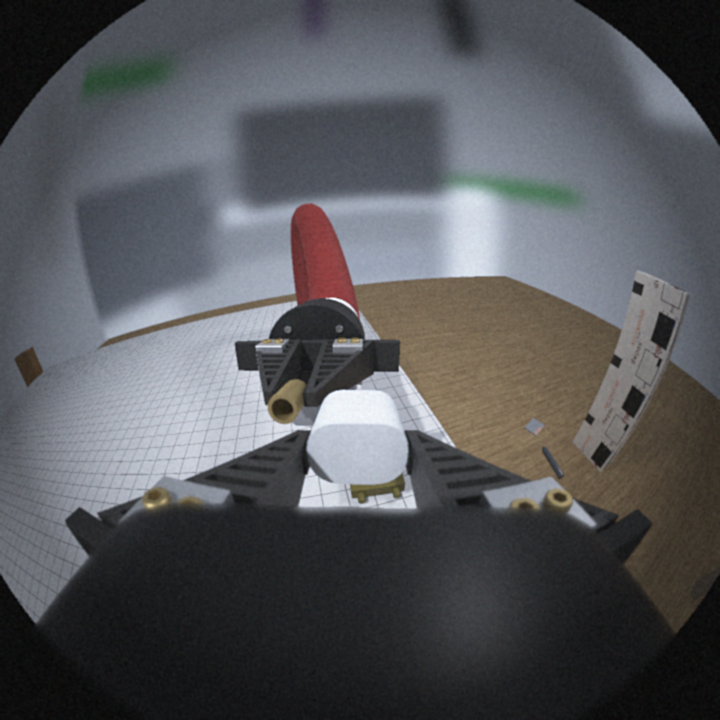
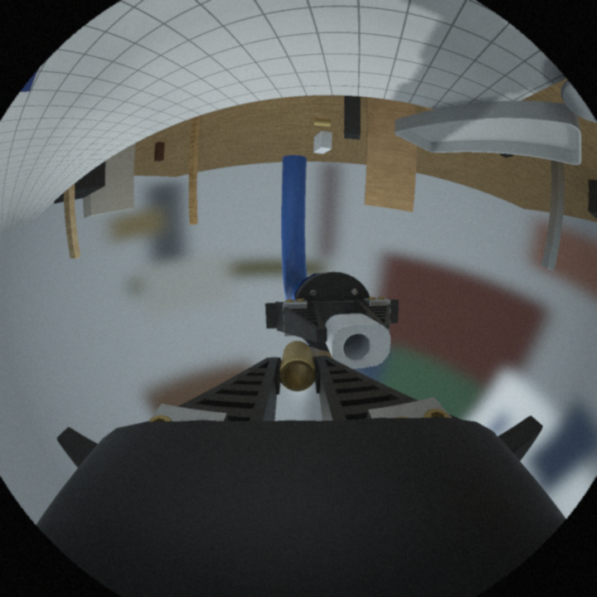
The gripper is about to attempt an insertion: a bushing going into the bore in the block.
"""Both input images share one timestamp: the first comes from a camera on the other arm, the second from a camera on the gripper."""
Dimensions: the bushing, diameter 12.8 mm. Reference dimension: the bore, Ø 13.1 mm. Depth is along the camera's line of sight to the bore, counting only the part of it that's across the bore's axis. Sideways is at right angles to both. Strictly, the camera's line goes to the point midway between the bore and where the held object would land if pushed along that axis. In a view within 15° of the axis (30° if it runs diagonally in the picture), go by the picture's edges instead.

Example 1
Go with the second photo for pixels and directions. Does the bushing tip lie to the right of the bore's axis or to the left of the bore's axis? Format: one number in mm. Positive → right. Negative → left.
-26

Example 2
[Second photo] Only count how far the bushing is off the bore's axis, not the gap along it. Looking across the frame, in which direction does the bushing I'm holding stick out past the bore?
To the left.

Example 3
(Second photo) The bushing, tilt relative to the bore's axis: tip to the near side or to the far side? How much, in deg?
far side, 2.0°

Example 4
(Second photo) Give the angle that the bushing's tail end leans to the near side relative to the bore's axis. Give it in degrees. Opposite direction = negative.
+2.0
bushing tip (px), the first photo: [282, 409]
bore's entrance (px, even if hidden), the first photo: [351, 415]
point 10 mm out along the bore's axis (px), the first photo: [352, 406]
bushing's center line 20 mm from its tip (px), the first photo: [294, 394]
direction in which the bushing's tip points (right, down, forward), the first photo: [-0.01, 0.17, -0.98]
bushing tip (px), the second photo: [297, 354]
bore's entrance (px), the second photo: [357, 347]
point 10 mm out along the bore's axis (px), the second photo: [363, 354]
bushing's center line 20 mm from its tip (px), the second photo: [297, 371]
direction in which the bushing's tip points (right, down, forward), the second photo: [-0.01, -0.07, 1.00]
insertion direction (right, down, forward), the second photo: [-0.01, -0.10, 0.99]
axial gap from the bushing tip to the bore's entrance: 0 mm
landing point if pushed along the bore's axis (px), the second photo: [297, 353]
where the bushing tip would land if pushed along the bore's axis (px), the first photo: [282, 410]
